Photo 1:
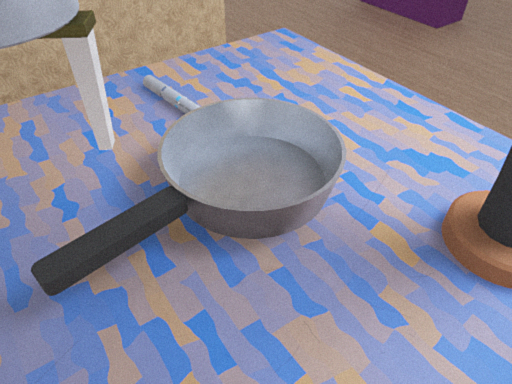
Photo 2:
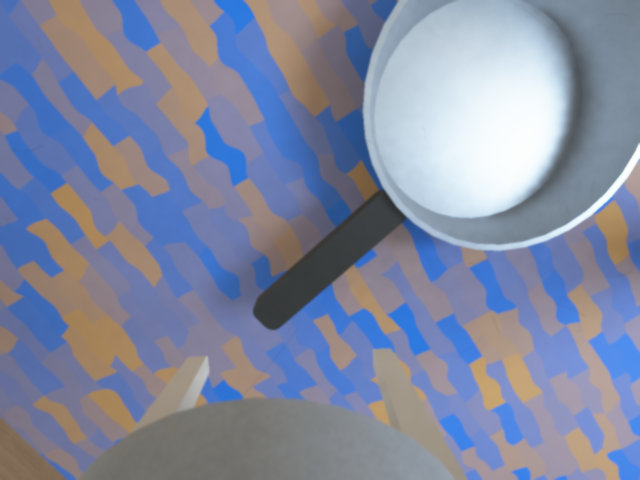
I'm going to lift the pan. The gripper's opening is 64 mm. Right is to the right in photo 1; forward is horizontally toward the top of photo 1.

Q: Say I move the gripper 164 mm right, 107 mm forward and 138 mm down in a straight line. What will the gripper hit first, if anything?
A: The pan
